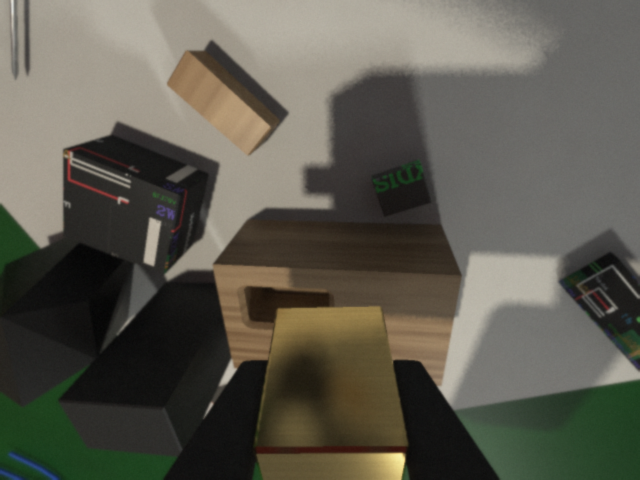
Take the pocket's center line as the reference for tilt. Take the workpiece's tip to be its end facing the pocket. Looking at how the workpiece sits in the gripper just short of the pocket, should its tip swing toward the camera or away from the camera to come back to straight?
Its tip should swing 3.2° away from the camera.
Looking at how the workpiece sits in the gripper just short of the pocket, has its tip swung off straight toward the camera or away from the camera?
Its tip has swung 3.2° toward the camera.
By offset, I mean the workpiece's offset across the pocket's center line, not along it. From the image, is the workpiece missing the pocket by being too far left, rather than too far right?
No
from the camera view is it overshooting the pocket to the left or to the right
to the right
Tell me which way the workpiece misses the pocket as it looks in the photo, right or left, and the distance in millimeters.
Right, 15.1 millimeters
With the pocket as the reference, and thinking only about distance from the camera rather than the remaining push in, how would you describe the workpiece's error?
Closer to the camera than the target
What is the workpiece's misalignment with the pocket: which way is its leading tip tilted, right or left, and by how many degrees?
Left, 7.8 degrees
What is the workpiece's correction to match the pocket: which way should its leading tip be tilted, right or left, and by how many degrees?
Right, 7.8 degrees
